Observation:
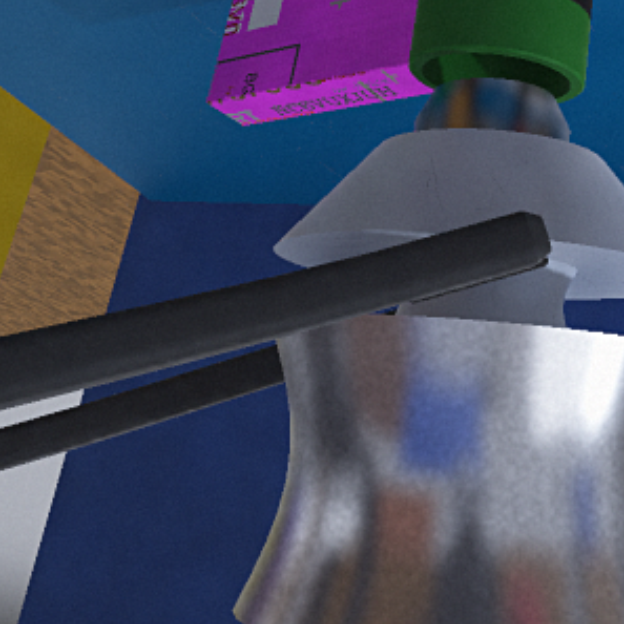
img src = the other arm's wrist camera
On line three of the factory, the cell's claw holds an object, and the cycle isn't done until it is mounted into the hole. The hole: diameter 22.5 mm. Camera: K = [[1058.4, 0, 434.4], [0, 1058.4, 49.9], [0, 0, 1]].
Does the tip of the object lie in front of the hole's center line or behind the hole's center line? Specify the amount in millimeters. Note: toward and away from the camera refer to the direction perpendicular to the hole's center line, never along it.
3.8 mm in front
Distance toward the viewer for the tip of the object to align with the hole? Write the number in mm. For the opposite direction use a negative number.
-3.8
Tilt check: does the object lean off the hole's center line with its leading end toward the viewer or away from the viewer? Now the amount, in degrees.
0°
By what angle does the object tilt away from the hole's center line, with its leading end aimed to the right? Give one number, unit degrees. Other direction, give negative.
-3
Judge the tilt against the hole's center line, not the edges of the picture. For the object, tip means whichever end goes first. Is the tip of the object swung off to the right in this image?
No.
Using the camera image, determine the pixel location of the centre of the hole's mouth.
(495, 79)
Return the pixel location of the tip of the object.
(494, 97)
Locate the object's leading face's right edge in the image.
(554, 101)
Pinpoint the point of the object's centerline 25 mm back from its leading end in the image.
(482, 270)
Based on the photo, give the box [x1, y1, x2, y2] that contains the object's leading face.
[434, 78, 555, 114]
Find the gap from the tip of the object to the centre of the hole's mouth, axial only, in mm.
3.9
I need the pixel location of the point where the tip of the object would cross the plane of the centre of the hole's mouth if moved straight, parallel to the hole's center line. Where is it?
(497, 71)
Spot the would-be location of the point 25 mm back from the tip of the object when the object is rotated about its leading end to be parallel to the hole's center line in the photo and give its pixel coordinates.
(473, 269)
